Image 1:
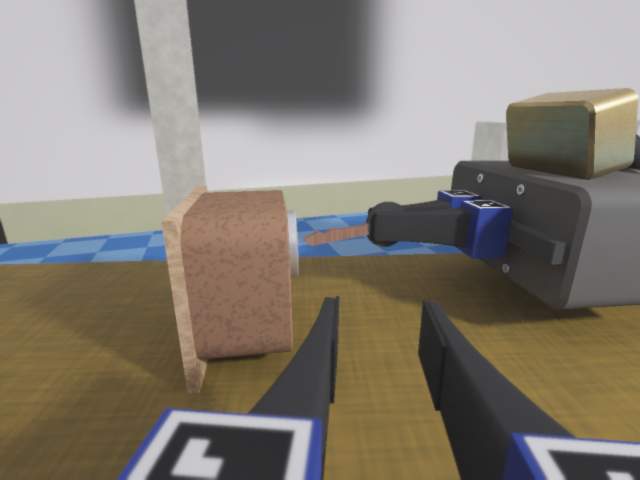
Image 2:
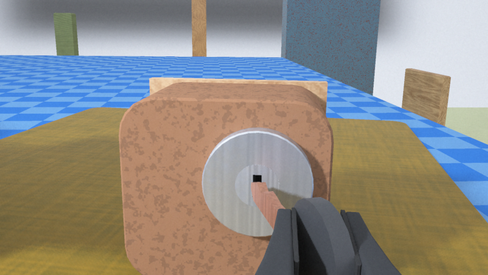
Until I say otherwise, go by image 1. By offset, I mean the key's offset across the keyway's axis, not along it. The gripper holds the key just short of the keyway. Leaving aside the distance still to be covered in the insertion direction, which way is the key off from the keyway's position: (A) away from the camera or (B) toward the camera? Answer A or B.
B

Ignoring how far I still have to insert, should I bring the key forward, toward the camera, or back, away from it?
I should bring it back.

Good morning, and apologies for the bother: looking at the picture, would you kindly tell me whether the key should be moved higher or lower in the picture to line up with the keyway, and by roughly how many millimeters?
Lower, by 1.4 mm

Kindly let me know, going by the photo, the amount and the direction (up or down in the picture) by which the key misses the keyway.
Up, 1.4 mm

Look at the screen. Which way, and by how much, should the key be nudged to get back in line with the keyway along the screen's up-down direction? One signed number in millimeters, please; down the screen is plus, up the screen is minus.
+1.4 mm

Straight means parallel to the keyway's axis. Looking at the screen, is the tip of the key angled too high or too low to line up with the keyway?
Too low

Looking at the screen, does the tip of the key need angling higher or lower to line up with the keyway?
Higher

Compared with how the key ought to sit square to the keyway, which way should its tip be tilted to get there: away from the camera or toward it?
Away from the camera

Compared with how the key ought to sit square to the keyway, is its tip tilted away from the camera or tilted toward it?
Toward it
